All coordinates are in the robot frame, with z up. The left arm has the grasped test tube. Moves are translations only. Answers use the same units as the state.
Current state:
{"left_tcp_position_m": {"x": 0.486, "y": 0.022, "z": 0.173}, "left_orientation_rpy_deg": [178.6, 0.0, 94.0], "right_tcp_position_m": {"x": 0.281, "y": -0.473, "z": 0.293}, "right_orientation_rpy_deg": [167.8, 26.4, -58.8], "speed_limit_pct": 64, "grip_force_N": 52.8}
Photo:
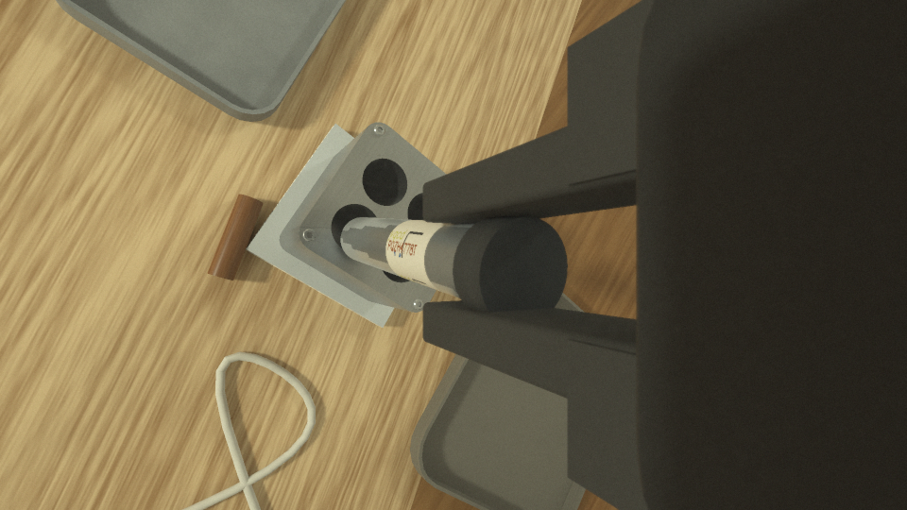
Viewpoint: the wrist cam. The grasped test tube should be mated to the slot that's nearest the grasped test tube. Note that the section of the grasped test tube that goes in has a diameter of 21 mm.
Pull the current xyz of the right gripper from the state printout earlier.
{"x": 0.281, "y": -0.473, "z": 0.293}
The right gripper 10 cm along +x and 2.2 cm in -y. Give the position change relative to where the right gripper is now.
{"x": 0.100, "y": -0.022, "z": 0.000}
